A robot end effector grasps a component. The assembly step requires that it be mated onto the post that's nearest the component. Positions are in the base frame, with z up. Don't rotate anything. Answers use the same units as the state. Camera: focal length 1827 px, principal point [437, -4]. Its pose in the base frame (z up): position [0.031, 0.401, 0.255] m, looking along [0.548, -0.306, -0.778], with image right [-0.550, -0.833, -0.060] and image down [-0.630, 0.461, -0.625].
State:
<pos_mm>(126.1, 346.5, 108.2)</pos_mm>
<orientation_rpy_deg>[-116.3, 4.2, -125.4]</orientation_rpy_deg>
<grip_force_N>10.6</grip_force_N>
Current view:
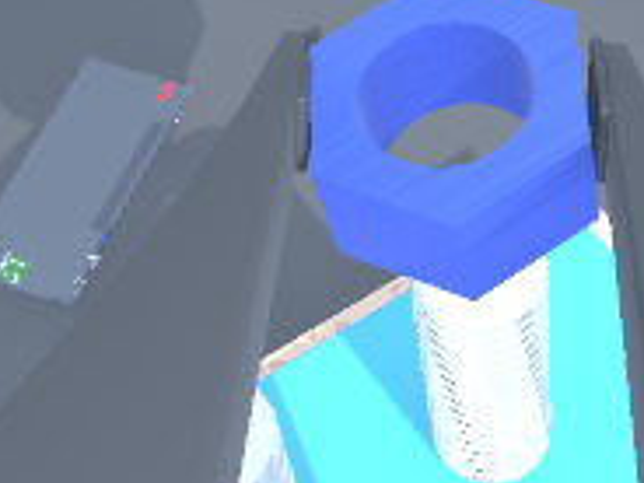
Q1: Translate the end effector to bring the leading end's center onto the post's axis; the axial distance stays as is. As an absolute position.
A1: (131.0, 342.9, 108.2)
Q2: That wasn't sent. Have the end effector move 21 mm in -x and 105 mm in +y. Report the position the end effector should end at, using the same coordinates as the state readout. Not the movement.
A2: (105.1, 451.5, 108.2)
